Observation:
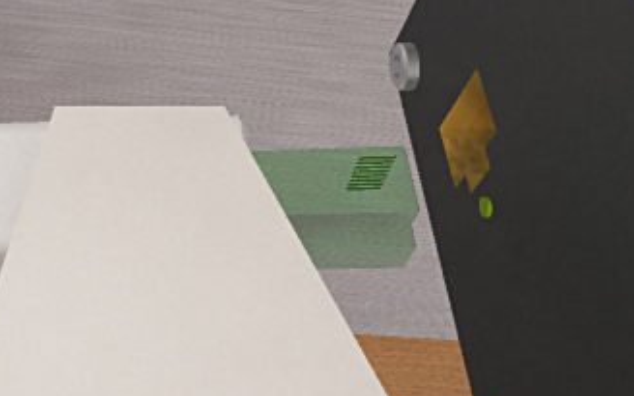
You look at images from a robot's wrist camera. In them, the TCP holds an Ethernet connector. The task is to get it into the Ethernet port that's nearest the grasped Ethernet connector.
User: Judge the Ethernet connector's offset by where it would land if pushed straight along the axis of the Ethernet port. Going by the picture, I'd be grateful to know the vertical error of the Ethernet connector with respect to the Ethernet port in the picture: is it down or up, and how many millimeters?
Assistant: Down, 7.3 mm

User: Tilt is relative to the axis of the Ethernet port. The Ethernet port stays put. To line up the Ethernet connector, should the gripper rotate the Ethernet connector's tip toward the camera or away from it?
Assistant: Rotate the tip 3° away from the camera.

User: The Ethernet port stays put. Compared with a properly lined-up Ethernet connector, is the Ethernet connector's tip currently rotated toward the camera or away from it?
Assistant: The tip is rotated 3° toward the camera.

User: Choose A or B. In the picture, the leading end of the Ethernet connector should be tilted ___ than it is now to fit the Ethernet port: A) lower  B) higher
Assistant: A

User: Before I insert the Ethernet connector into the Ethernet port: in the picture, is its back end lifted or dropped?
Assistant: Dropped

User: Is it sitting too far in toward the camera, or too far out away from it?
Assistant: Too far in toward the camera

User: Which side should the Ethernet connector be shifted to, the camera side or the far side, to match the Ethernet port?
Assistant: The far side, 5.4 mm.
